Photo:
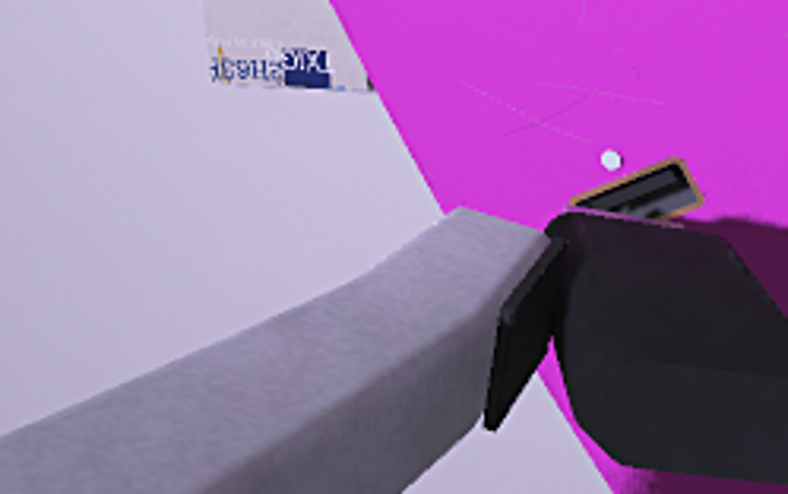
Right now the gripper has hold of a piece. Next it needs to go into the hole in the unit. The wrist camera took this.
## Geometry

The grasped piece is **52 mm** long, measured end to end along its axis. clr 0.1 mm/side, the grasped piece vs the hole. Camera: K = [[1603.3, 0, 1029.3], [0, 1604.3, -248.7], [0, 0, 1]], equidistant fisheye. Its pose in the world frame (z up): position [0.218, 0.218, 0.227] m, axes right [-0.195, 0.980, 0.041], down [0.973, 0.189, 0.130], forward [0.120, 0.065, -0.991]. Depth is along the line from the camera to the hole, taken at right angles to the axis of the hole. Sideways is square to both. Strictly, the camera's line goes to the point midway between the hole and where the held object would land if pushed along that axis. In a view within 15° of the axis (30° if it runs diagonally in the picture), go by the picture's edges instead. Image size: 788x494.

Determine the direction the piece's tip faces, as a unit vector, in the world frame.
[0.23, -0.29, -0.93]

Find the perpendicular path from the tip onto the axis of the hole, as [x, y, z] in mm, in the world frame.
[-0.1, -0.1, 0.0]

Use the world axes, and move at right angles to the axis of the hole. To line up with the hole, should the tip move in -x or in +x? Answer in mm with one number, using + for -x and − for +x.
0

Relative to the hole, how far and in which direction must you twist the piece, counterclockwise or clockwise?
Twist it 38° counterclockwise.

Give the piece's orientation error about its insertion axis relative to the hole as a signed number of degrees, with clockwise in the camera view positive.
38°

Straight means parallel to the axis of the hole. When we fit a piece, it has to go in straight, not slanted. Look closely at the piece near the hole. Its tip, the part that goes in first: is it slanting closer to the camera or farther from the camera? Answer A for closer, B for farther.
B

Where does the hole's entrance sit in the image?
(635, 202)

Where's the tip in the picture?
(620, 236)

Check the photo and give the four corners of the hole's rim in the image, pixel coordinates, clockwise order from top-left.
(573, 203), (677, 161), (698, 200), (595, 242)

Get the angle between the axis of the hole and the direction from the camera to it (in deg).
26

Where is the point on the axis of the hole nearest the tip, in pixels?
(619, 235)

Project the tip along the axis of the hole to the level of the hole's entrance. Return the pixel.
(636, 203)
